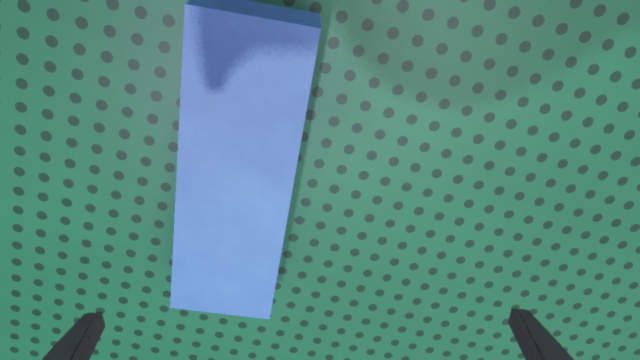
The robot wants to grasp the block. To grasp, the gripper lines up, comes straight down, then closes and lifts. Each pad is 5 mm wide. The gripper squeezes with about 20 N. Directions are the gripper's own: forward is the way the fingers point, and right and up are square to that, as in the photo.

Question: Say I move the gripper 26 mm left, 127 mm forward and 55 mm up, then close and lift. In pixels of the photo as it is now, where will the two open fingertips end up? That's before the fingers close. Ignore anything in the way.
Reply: (122, 12) and (372, 14)

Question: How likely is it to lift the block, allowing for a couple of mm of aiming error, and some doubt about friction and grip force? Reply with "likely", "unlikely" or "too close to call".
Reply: too close to call
